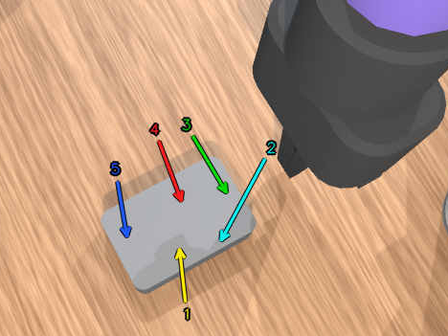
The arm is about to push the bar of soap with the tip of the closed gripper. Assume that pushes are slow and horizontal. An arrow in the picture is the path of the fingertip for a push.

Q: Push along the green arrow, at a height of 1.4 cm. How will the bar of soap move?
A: It slides, and turns clockwise by about 25° (seen from above).
